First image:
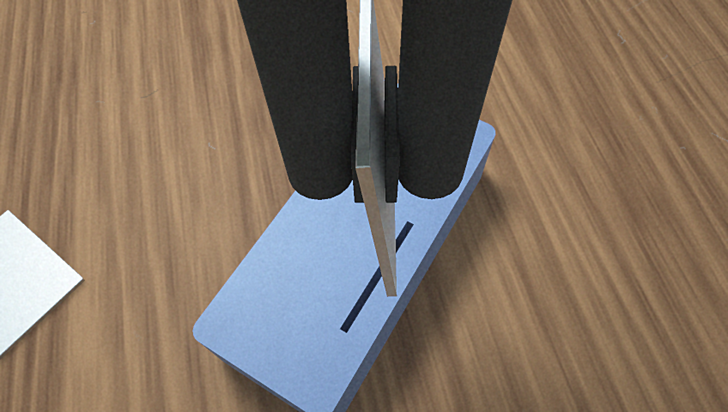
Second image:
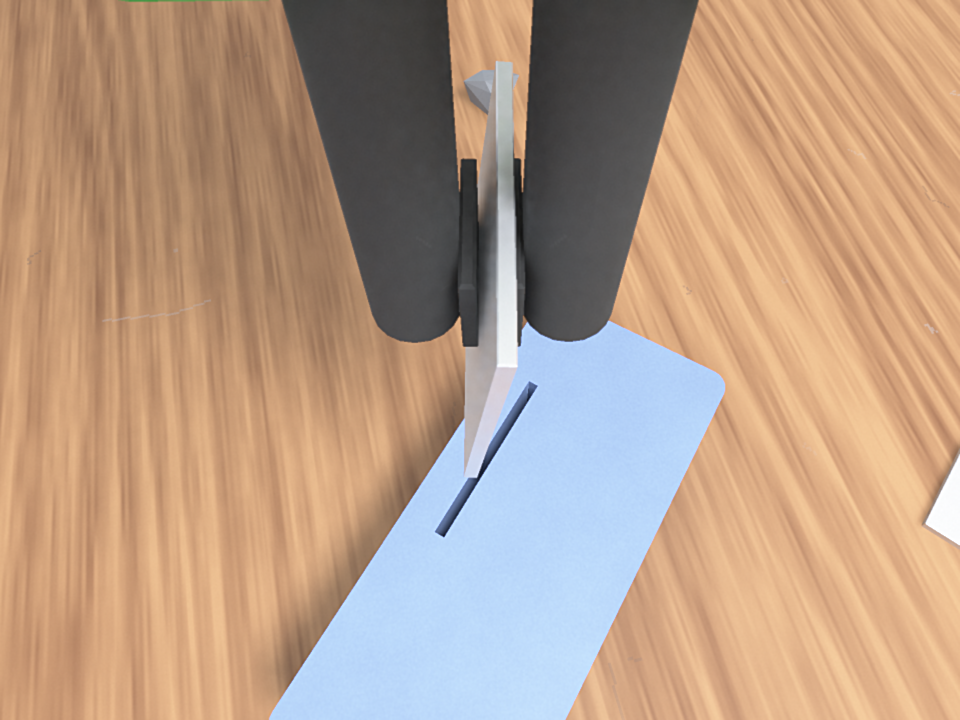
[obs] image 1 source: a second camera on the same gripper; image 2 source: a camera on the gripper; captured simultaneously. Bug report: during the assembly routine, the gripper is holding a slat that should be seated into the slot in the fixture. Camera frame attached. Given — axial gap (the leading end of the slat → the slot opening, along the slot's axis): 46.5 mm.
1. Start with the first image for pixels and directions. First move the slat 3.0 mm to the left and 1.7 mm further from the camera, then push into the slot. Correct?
Not yet. Swing the slat's tail end 6.5° to the right and 4.2° nearer to the camera, pivoting on its lower end. Roll it 30.7° clockwise, as seen from its tail end. Then make that move, and slide it straight in.
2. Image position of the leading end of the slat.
(390, 215)
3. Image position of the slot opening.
(378, 274)
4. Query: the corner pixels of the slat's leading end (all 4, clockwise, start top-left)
(385, 147), (393, 147), (396, 296), (387, 297)
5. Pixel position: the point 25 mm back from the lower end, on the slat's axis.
(380, 155)
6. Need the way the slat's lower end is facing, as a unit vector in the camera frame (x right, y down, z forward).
[0.13, 0.53, 0.84]
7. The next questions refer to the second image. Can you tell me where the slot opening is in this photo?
(488, 455)
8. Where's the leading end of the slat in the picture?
(471, 360)
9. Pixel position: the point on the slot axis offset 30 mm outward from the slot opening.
(487, 405)
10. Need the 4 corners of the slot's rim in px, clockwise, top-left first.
(528, 381), (538, 385), (444, 537), (434, 531)
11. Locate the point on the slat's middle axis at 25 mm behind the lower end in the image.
(484, 297)
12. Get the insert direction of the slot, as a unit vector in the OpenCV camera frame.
[0.02, 0.46, 0.89]
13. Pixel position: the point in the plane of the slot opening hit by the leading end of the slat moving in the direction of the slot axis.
(476, 448)
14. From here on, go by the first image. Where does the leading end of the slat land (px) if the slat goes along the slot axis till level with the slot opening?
(387, 279)
